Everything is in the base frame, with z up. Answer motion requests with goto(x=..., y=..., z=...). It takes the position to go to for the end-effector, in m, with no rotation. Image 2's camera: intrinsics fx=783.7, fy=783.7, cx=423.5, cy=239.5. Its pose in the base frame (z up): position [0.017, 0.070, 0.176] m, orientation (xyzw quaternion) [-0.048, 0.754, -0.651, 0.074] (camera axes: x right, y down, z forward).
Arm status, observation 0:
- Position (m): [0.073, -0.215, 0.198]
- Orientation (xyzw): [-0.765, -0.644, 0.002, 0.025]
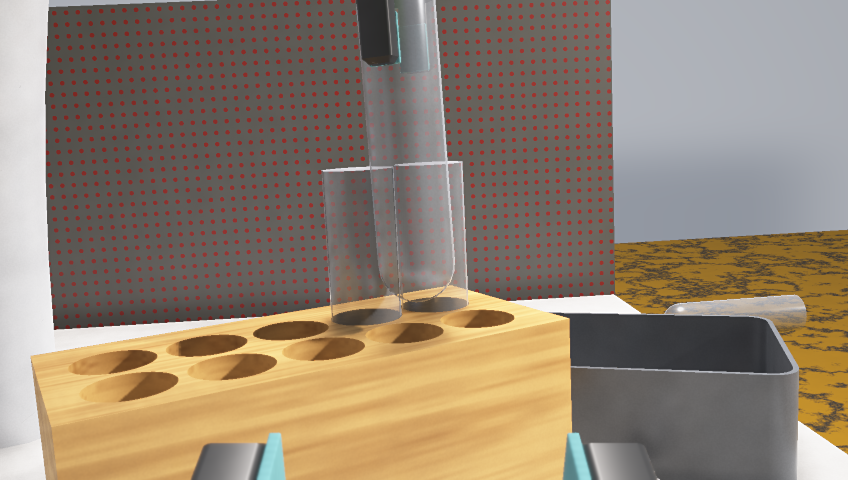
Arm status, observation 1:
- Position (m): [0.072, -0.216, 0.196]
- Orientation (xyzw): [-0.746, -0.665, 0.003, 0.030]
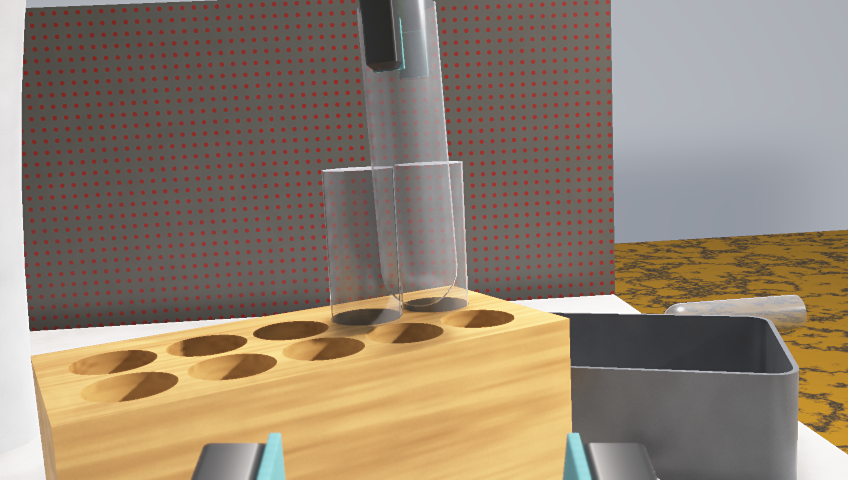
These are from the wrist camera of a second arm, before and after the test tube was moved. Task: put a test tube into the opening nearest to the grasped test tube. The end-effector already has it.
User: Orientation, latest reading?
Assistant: [-0.746, -0.665, 0.003, 0.030]
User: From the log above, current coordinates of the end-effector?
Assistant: [0.072, -0.216, 0.196]
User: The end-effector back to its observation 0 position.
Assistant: goto(x=0.073, y=-0.215, z=0.198)
